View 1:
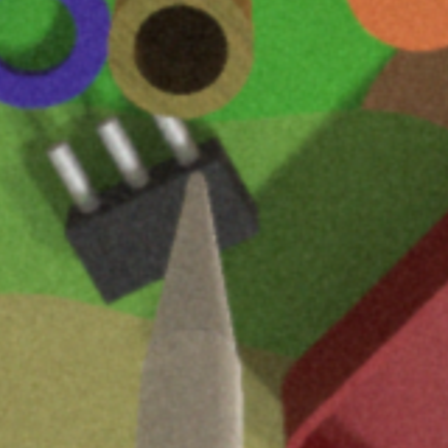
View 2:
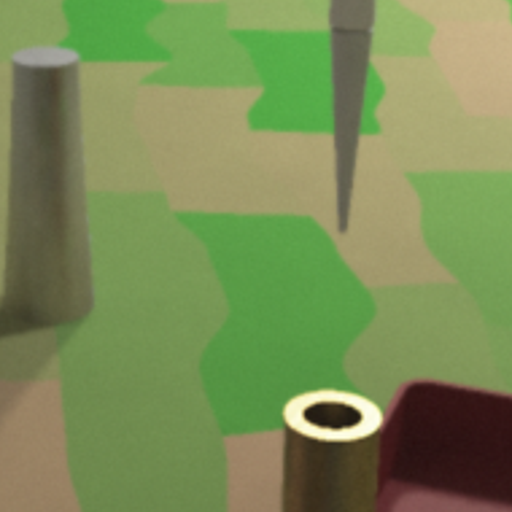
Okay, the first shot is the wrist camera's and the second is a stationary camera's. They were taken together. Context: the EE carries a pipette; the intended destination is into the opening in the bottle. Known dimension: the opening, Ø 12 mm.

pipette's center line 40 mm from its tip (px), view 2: (351, 25)
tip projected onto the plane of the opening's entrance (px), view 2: (334, 407)
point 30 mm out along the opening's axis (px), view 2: (339, 272)
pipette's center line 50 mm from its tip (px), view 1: (189, 436)
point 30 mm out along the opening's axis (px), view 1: (174, 140)
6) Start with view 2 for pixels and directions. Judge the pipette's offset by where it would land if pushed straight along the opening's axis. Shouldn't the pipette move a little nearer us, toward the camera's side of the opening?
Yes
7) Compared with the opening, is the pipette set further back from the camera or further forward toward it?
Further back
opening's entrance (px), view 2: (332, 415)
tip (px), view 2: (342, 231)
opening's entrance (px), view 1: (180, 50)
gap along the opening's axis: 37.0 mm
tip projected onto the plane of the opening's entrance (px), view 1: (200, 61)
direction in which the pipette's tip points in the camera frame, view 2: [-0.01, 0.95, 0.32]
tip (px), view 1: (197, 179)
